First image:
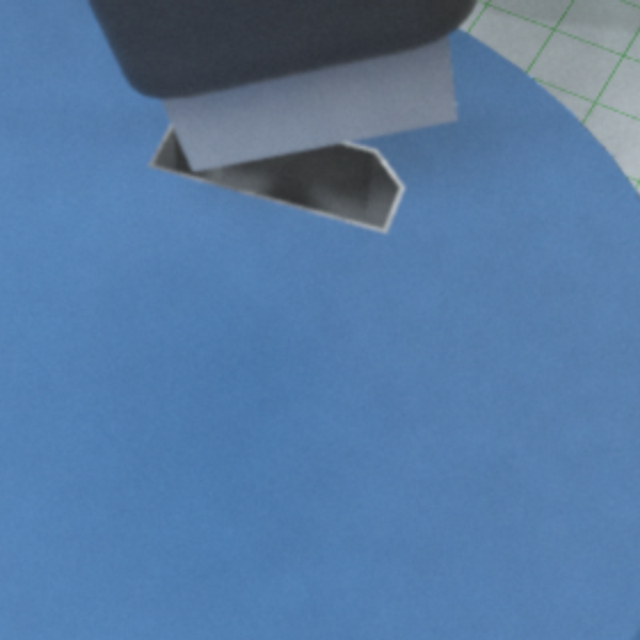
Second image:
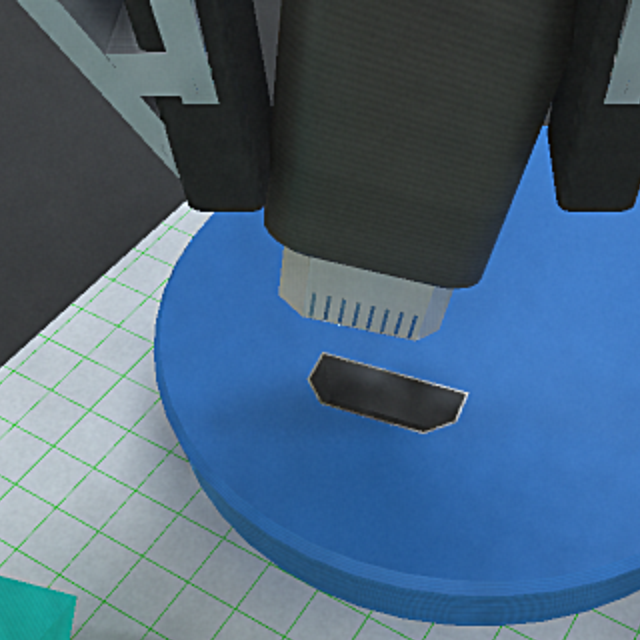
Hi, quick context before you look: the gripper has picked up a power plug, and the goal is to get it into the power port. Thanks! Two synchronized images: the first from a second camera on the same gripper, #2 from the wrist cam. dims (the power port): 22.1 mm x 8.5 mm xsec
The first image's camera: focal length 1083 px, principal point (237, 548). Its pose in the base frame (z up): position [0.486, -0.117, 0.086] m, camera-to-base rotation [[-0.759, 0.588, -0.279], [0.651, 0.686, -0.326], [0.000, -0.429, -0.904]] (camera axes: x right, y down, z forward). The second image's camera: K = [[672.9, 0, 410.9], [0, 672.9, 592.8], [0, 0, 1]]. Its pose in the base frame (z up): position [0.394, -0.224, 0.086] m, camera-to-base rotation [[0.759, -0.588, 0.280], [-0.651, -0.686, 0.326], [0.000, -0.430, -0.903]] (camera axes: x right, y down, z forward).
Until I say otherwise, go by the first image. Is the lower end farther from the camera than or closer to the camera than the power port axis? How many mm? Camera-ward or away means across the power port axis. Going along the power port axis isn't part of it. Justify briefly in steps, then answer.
The first image: lower end at (320, 110), power port at (281, 163)
The second image: lower end at (360, 310), power port at (383, 395)
Let g be the gap along the axis, d the offset away from the first image's camera, and s the offset to the right in the first image
s ≈ 3.0 mm
In the first image it looks 4.2 mm out along the axis: 0.71 g + 0.71 d - 0.01 s = 4.2
In the second image it looks 10.8 mm out along the axis: 0.67 g - 0.74 d + 0.1 s = 10.8
Solving: g = 10.6 mm, d = -4.6 mm
Answer: closer, 4.6 mm
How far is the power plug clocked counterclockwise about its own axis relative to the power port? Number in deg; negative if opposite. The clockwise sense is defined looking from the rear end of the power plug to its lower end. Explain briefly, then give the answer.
Across its lower end, its midline runs from (194, 136) to (453, 83)
Matched to the power port, that would run from (201, 100) to (448, 122)
So it's rolled about 20° counterclockwise
Answer: 20
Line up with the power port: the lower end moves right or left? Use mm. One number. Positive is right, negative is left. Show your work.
Lower end at (320, 110), power port at (281, 163)
Gap along the axis ≈ 10.6 mm
Pushed straight in, it lands at (311, 204)
Its miss has a component of 32.9 px right
Scale that way ≈ 11.01 px/mm
Offset = 32.9 / 11.01 = 3.0 mm
Answer: -3.0
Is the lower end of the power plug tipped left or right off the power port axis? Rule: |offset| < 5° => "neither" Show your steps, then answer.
Lower end at (320, 110)
10 mm back along its center line: (293, 13)
If it were straight, that would be at (329, 1)
The difference has a component of 34.9 px left
At about 13.76 px/mm, that's 34.9 / 13.76 = 2.5 mm
Its rear end leans asin(2.5 / 10) = 14° that way, so its lower end points right
Answer: right
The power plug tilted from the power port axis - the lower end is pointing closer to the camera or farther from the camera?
farther
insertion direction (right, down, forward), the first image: [0.00, 0.43, 0.90]
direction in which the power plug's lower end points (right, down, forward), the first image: [0.26, 0.34, 0.90]
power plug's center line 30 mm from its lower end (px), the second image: (423, 46)
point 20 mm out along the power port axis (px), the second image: (376, 275)
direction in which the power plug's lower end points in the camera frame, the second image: [-0.26, 0.48, 0.84]
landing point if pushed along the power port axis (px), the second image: (365, 369)
